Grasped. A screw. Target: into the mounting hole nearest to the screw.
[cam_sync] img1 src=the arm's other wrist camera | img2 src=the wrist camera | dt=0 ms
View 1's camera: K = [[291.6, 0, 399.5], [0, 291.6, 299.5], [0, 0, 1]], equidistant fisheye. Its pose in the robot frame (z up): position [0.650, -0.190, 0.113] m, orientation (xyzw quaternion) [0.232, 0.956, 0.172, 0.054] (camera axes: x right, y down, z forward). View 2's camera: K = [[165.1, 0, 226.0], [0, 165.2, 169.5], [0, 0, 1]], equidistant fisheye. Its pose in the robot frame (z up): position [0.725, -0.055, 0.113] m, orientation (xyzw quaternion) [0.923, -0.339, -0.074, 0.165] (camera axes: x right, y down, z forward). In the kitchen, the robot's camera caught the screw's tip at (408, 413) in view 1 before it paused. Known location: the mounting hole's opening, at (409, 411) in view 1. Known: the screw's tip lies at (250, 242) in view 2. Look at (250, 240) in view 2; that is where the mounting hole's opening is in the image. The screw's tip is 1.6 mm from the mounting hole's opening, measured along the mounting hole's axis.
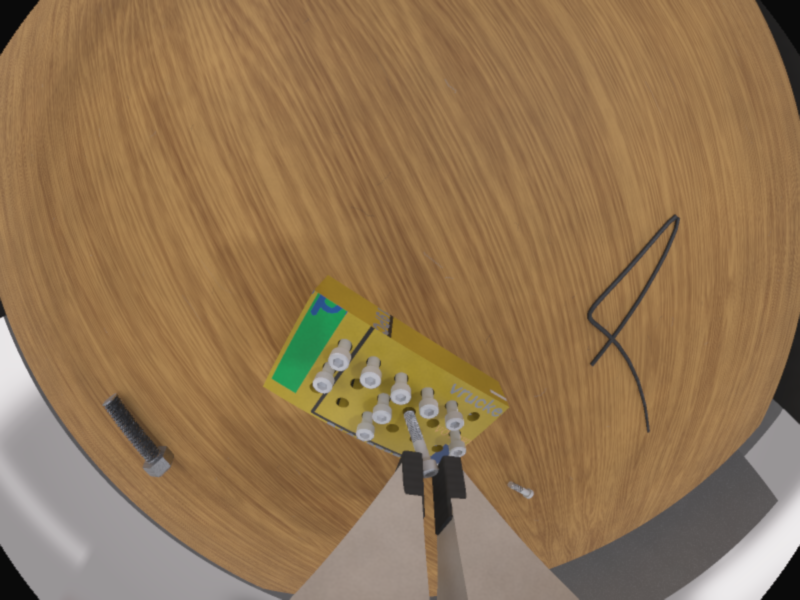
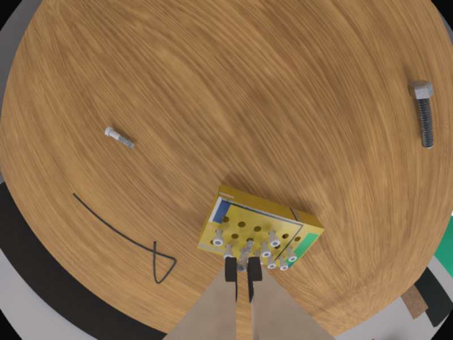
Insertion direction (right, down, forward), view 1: [0.02, -0.35, 0.94]
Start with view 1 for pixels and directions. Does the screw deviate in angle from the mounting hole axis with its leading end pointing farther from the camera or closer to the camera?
Closer
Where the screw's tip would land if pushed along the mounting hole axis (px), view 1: (408, 410)
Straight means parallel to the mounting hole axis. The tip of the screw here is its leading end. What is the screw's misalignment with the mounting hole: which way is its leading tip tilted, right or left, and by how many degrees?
Left, 15 degrees
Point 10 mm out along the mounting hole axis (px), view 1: (409, 431)
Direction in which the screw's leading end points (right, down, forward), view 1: [-0.24, -0.51, 0.83]
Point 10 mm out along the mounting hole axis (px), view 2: (251, 251)
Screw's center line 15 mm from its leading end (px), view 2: (245, 257)
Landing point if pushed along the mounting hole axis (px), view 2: (250, 240)
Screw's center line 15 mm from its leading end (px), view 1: (420, 448)
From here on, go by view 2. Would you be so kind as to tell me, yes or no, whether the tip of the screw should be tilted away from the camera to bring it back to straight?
No
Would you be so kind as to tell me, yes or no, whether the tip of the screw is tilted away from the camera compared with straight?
Yes
